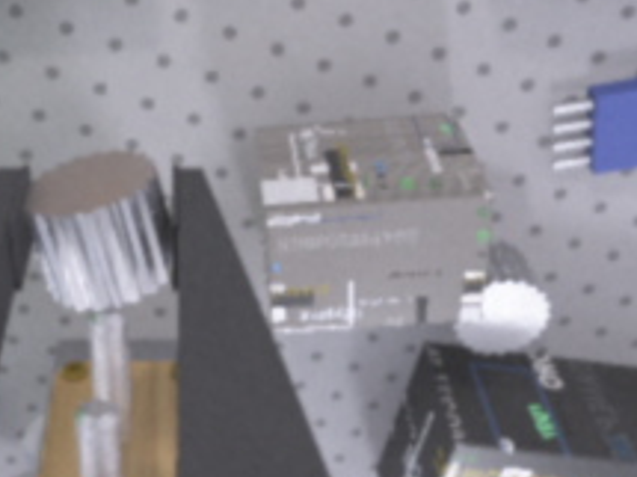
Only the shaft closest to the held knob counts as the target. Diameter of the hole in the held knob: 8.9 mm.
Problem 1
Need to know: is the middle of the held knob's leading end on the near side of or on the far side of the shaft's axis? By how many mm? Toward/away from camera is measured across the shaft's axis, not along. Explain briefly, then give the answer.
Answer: Leading end at (115, 271), shaft at (96, 408)
Gap along the axis ≈ 31.3 mm
Pushed straight on, it lands at (121, 400)
Its miss has a component of 5.8 px to the far side
Scale that way ≈ 3.62 px/mm
Offset = 5.8 / 3.62 = 1.6 mm
Answer: far side, 1.6 mm
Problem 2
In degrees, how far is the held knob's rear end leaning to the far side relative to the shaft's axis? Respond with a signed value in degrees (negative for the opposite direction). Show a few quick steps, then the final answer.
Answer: If it were straight, the held knob would be seen about 54° from end-on
It's seen about 60° from end-on
Its rear end leans 60 - 54 = 6° to the far side, so its leading end points to the near side
Answer: 6
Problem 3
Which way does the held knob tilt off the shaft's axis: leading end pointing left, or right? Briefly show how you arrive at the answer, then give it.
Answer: Leading end at (115, 271)
10 mm back along its center line: (100, 223)
If it were straight, that would be at (112, 224)
The difference has a component of 12.3 px left
At about 5.81 px/mm, that's 12.3 / 5.81 = 2.1 mm
Its rear end leans asin(2.1 / 10) = 12° that way, so its leading end points right
Answer: right
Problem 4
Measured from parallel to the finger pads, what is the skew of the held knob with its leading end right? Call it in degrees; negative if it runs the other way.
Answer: 13
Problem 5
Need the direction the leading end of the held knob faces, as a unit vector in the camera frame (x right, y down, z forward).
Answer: [0.22, 0.85, 0.47]
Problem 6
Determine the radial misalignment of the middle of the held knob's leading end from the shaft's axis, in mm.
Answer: 5.3 mm
